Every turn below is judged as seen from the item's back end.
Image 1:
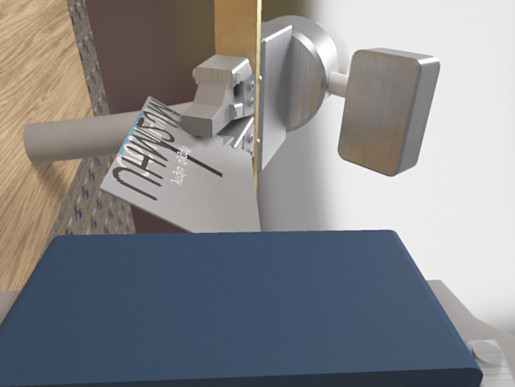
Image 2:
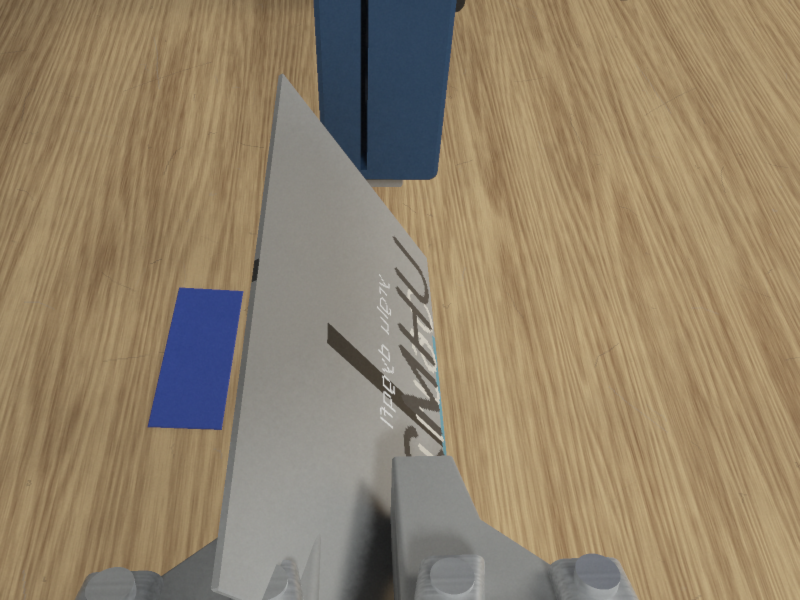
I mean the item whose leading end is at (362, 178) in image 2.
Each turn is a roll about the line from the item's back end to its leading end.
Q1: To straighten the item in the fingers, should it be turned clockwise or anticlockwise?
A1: Clockwise
